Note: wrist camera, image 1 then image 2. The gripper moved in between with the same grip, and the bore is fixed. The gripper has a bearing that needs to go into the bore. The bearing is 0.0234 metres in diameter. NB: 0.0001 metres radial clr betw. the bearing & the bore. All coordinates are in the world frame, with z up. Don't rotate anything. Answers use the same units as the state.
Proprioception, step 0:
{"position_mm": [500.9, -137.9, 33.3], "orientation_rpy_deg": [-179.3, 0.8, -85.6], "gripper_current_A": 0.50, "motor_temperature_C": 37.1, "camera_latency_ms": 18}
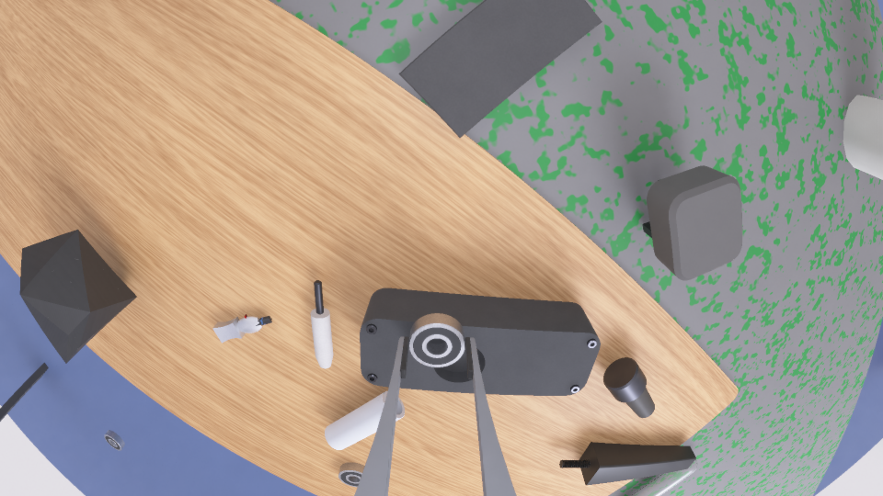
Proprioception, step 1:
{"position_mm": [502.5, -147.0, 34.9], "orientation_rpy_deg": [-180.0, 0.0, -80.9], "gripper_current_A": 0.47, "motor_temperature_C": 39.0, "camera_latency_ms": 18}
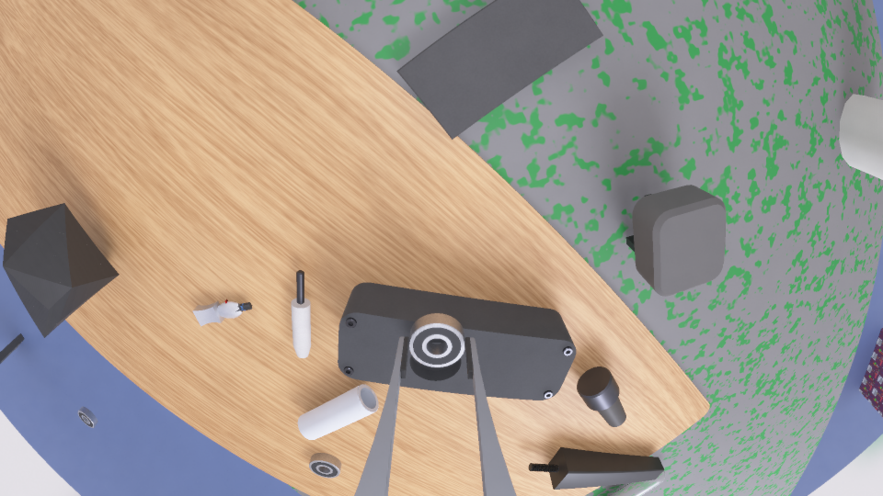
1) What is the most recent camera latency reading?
18 ms
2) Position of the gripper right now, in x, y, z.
[502.5, -147.0, 34.9]
